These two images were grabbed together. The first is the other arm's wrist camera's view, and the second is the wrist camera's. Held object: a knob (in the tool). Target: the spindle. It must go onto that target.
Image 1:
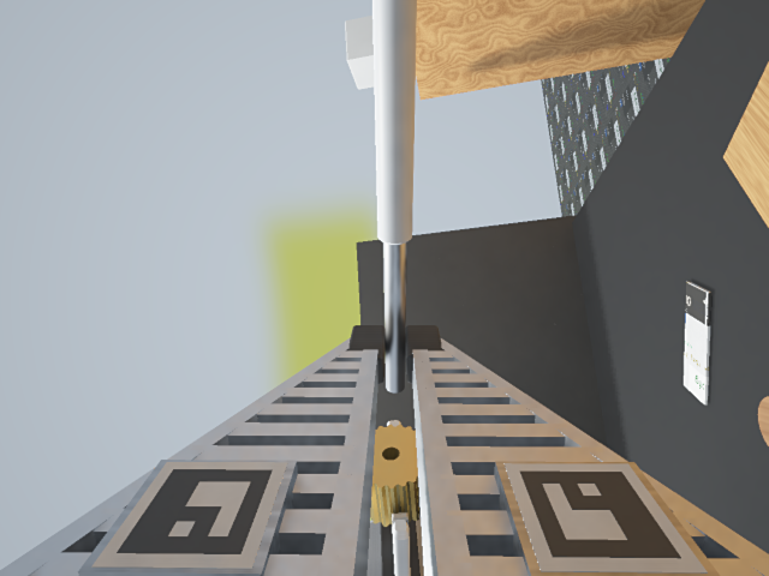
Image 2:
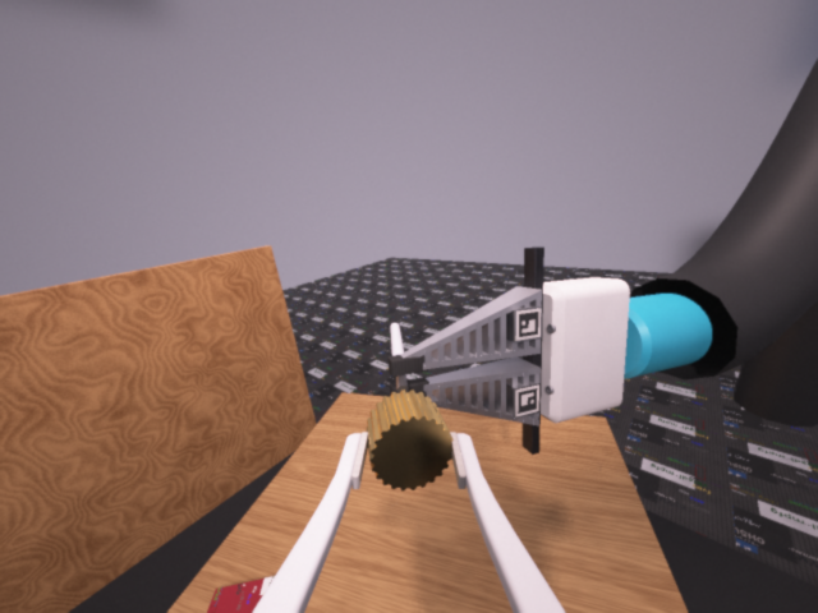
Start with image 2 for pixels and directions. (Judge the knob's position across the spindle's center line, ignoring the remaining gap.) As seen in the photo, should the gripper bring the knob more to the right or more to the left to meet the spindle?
It should bring it more to the right.
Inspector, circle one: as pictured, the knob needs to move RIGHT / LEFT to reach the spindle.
Right
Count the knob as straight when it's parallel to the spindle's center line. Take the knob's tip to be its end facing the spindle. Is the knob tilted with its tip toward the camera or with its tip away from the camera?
It's tilted 5° with its tip toward the camera.
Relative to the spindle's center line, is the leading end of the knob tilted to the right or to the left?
left
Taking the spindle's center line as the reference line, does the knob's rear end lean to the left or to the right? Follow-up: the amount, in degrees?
7° right
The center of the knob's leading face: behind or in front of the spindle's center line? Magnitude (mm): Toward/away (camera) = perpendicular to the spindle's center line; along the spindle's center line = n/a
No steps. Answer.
1.4 mm in front
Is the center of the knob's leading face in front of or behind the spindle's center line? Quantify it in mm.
1.4 mm in front
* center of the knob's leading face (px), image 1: (390, 453)
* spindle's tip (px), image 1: (395, 386)
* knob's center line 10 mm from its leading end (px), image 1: (393, 477)
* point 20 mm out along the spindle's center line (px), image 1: (395, 437)
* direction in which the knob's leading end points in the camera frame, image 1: [-0.09, -0.90, -0.43]
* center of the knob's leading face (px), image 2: (403, 423)
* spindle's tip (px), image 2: (402, 390)
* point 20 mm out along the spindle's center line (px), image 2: (405, 414)
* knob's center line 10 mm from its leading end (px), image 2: (409, 442)
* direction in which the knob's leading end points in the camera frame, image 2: [-0.20, -0.23, 0.95]
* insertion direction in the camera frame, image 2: [-0.07, -0.17, 0.98]
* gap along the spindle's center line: 28.8 mm
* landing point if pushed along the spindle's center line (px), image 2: (399, 388)
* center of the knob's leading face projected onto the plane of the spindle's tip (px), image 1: (390, 383)
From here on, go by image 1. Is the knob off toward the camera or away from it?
away
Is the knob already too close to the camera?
No
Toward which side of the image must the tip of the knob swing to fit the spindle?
Right
